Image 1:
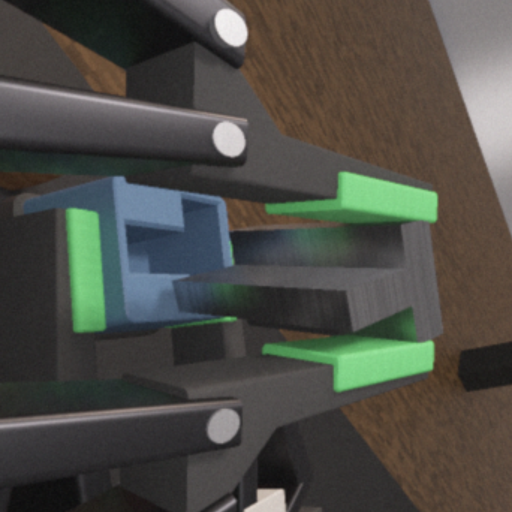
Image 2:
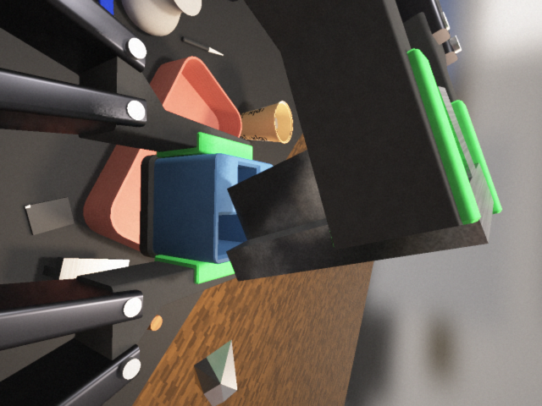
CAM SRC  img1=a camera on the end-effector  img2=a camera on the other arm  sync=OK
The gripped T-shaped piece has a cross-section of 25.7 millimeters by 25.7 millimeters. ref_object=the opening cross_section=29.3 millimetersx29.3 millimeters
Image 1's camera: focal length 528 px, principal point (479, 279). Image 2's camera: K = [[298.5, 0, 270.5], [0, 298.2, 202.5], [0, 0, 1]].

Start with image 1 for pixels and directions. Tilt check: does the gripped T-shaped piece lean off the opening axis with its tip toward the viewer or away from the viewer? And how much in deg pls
18° away
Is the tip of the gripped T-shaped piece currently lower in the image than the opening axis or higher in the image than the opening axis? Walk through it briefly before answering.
Tip at (224, 282), opening at (183, 252)
Gap along the axis ≈ 7.4 mm
Pushed straight in, it lands at (201, 287)
Its miss has a component of 37.8 px toward the bottom of the picture
Scale that way ≈ 3.91 px/mm
Offset = 37.8 / 3.91 = 9.7 mm
Final answer: lower
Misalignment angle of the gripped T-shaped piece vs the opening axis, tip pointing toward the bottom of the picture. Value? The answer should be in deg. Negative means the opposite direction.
-7
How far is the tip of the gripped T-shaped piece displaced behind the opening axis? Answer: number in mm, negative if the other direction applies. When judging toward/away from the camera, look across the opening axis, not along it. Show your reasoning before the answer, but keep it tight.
Image 1: tip at (224, 282), opening at (183, 252)
Image 2: tip at (250, 224), opening at (248, 208)
Let g be the gap along the axis, d the offset away from image 1's camera, and s the offset downward in image 1
s ≈ 9.7 mm
In image 1 it looks 7.1 mm out along the axis: 0.72 g + 0.7 d - 0.03 s = 7.1
In image 2 it looks 5.0 mm across the axis (down is positive): 0.98 d + 0.22 s = 5.0
Solving: g = 7.4 mm, d = 2.9 mm
Final answer: 2.9
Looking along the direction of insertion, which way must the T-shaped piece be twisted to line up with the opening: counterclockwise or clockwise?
clockwise
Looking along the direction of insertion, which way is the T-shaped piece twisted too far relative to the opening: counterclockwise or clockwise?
counterclockwise
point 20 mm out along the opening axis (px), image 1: (248, 238)
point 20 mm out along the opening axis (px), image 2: (300, 210)
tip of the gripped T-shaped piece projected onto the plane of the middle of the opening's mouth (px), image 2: (232, 223)
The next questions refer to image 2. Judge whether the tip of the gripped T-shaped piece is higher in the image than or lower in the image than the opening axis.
lower
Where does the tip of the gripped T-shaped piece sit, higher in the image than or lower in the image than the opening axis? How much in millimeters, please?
5.3 mm lower
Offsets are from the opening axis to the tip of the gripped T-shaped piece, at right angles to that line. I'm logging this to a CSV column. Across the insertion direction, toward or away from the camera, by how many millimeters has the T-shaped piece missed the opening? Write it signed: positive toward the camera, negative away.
8.6
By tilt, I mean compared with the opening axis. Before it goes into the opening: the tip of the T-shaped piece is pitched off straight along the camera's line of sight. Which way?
Away from the lens
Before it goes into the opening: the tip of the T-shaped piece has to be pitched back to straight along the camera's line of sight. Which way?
Toward the lens
